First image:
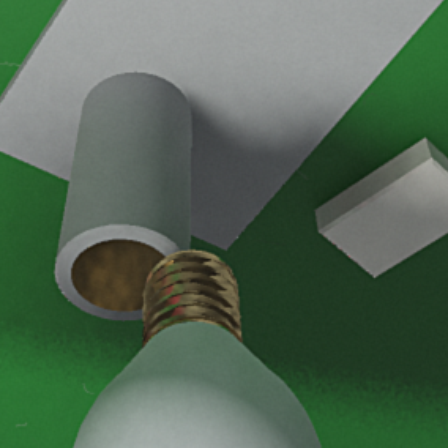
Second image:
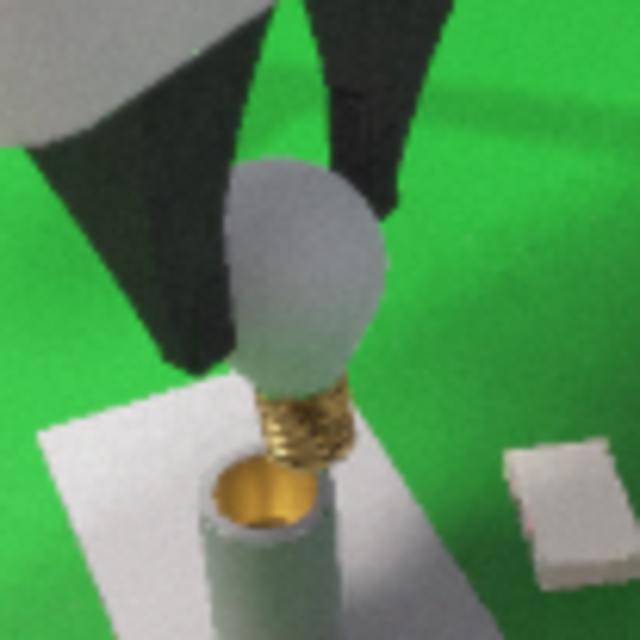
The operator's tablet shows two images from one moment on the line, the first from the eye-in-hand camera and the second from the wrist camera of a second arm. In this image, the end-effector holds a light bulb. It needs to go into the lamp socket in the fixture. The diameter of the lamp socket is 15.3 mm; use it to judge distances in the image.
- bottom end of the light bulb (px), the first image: [190, 286]
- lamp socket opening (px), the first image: [122, 276]
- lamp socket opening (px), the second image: [265, 489]
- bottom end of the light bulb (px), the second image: [311, 445]
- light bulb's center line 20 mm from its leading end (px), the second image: [290, 334]
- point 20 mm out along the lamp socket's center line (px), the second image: [255, 387]
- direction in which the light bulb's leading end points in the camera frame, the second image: [0.14, 0.86, 0.50]
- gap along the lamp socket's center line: 1.1 mm
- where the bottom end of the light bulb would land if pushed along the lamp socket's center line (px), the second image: [311, 450]
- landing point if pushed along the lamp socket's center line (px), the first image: [190, 279]
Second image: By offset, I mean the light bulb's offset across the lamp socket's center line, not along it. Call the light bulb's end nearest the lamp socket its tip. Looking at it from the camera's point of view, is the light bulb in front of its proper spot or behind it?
behind
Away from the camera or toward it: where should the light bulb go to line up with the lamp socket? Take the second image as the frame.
Toward it
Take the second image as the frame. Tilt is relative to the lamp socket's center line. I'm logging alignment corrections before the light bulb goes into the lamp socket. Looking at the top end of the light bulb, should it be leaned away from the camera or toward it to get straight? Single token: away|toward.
toward
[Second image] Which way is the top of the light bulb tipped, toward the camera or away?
away
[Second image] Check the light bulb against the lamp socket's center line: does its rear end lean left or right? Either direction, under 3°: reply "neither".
left
